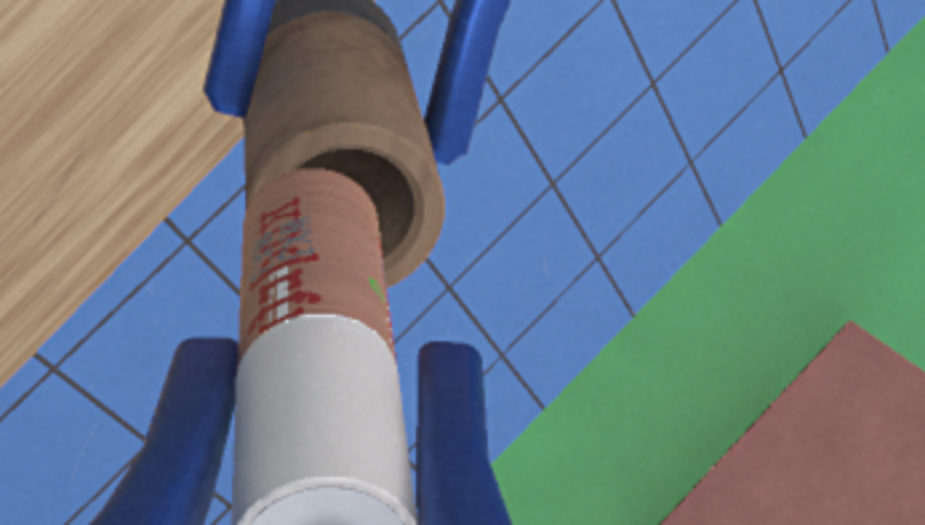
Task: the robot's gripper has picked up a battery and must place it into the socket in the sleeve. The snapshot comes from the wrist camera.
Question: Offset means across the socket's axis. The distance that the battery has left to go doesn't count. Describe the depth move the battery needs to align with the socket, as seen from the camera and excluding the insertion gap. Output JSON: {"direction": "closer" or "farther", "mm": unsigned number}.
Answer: {"direction": "farther", "mm": 3.0}
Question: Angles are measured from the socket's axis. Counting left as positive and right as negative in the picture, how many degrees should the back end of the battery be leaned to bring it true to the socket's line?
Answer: -2°
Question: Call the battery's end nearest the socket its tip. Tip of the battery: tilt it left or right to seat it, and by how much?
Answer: Left by 2°
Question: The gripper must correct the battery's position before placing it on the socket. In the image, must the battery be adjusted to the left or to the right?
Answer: To the right
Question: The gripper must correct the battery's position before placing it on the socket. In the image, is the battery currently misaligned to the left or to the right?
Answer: To the left
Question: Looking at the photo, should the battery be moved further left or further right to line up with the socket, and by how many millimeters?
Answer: Further right, 4.0 mm
